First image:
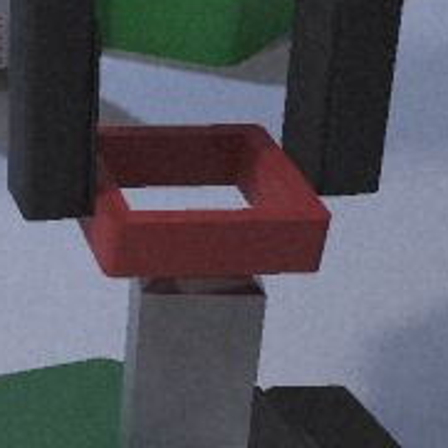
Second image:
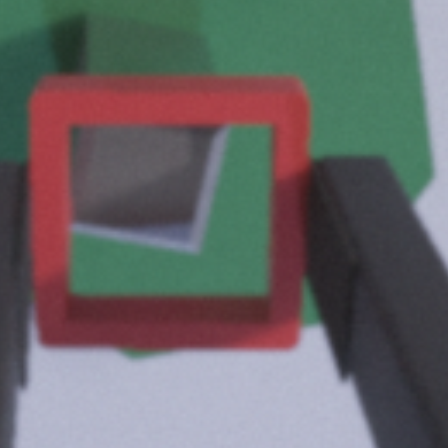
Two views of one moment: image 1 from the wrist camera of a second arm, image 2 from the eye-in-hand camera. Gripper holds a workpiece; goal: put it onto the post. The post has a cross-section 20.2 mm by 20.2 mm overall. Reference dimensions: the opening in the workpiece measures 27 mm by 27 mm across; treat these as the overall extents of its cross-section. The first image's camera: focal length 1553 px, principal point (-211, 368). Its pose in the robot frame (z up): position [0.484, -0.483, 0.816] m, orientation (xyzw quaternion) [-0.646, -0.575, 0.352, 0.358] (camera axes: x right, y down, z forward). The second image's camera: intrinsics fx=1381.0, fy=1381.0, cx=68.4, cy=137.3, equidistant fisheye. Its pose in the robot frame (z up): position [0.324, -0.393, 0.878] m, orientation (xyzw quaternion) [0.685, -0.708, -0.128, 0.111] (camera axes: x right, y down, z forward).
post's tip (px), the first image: (198, 257)
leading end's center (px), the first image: (182, 223)
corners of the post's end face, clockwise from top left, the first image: (146, 235), (241, 237), (254, 279), (152, 277)
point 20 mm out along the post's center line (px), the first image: (209, 145)
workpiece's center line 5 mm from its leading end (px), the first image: (186, 197)
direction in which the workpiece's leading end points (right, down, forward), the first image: [-0.01, 0.83, 0.55]
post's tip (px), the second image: (145, 181)
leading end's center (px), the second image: (169, 201)
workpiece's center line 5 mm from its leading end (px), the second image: (169, 213)
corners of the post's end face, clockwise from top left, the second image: (98, 116), (214, 137), (189, 243), (76, 224)
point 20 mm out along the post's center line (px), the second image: (150, 239)
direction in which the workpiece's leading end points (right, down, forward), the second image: [0.07, -0.27, 0.96]
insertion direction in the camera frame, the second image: [0.02, -0.33, 0.94]
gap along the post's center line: 6.1 mm
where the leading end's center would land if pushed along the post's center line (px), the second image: (167, 185)
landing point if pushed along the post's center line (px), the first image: (179, 256)
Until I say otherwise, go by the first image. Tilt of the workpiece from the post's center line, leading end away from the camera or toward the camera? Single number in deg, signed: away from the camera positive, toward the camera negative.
2.8
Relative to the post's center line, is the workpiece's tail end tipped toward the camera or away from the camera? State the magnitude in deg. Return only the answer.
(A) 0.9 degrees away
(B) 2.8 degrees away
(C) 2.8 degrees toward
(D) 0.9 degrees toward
C
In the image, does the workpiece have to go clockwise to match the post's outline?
Yes.
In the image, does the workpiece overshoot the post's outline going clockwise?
No.
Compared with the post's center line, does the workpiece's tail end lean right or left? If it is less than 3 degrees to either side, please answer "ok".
right
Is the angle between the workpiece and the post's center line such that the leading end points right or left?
left
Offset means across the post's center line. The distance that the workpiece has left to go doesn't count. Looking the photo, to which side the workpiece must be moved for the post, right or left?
Right
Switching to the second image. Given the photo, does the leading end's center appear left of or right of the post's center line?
right
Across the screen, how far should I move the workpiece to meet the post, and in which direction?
3.0 mm to the left
